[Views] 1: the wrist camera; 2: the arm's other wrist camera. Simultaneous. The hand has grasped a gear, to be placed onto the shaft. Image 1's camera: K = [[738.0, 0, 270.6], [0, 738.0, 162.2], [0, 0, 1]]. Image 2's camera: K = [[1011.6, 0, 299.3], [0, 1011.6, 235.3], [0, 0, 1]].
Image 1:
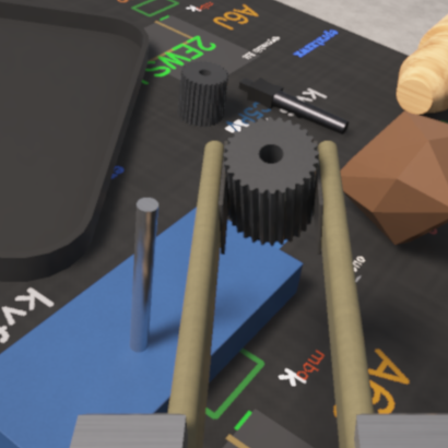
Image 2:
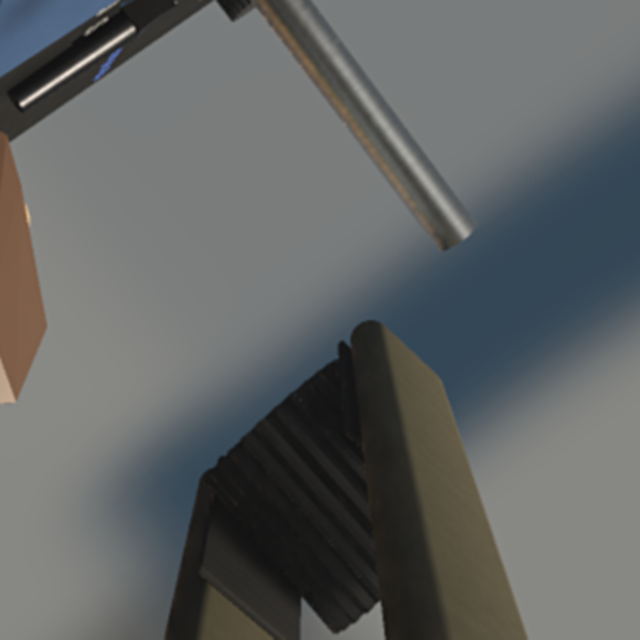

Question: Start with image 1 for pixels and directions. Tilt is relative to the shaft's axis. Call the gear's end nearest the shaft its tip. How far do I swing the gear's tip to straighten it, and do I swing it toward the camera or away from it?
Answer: 17.2°, toward the camera
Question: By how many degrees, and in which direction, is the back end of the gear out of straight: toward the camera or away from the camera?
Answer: 17.2°, toward the camera
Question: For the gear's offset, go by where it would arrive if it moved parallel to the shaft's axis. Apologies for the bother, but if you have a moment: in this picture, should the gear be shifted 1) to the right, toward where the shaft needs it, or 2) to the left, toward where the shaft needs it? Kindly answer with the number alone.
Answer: 2
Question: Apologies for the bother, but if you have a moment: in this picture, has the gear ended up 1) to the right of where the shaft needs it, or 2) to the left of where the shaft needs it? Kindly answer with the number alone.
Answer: 1
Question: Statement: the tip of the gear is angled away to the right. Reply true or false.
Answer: true
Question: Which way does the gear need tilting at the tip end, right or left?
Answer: Left
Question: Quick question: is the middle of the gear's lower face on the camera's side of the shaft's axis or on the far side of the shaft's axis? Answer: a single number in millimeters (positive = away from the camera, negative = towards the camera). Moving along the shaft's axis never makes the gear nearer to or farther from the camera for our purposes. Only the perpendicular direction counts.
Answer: -1.0
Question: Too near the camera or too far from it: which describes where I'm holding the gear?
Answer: Too near the camera.
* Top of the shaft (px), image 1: (147, 204)
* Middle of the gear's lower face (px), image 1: (271, 208)
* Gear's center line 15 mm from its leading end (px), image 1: (271, 170)
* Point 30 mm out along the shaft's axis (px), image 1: (154, 95)
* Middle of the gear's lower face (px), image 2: (271, 419)
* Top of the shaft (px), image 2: (458, 237)
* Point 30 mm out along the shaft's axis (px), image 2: (615, 448)
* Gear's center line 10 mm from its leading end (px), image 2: (332, 488)
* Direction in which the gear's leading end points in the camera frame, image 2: [-0.67, -0.72, 0.19]
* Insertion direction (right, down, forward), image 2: [-0.61, -0.79, -0.13]
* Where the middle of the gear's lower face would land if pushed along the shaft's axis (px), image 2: (248, 390)
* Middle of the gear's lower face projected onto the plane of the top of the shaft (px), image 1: (268, 222)
